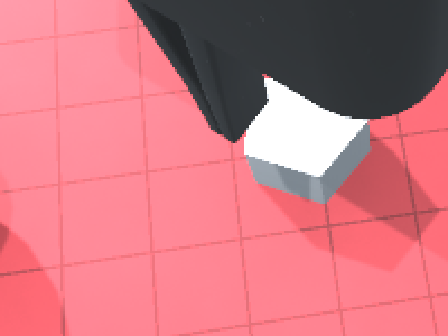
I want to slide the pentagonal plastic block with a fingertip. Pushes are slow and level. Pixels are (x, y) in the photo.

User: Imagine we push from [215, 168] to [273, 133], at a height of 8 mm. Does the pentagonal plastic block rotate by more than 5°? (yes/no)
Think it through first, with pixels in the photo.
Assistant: In the photo, it goes mostly right.
The center of mass is at [305, 134]. Projected to the push's height, it's at [306, 141].
The push's line passes above the center of mass.
Pushing right, above the center of mass, turns it clockwise.
Answer: yes
